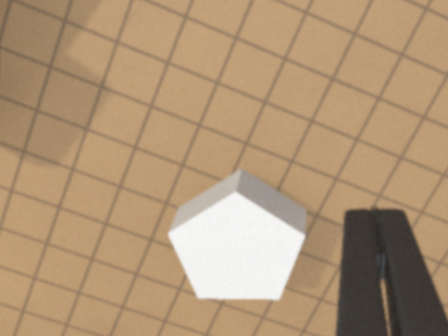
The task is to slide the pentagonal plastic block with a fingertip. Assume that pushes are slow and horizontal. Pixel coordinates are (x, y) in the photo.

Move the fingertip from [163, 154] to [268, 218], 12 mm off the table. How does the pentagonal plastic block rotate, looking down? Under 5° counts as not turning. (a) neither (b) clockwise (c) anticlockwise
b
